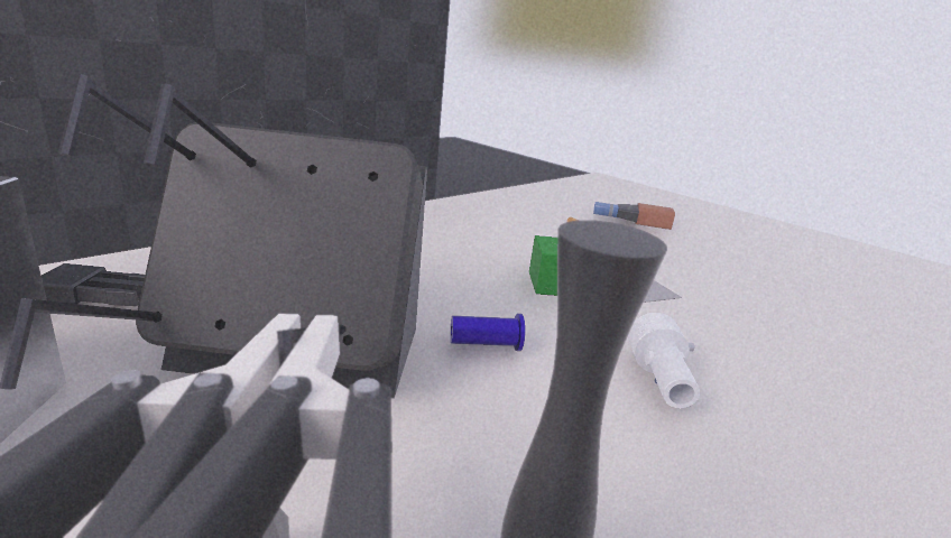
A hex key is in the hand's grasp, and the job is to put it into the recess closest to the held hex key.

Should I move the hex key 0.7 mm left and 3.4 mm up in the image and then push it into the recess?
Not yet. That move goes the wrong way. Swing the hex key's tail end 3.3° up in the image, pivoting on its tip. Turn it 14.5° clockwise, as seen from its tail end. Shift the hex key 0.7 mm left and 3.4 mm down in the image. Then slide it straight in.
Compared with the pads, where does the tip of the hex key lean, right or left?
Left
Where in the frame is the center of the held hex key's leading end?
(341, 329)
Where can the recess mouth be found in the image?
(347, 340)
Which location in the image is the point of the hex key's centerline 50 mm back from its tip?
(297, 335)
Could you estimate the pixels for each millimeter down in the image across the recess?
2.8
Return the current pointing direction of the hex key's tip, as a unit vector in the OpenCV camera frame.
[-0.03, 0.10, 0.99]
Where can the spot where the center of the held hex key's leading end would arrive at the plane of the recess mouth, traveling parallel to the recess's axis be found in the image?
(350, 330)
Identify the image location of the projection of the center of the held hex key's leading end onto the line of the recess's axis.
(339, 339)
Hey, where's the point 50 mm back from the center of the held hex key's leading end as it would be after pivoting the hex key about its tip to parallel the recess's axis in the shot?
(291, 323)
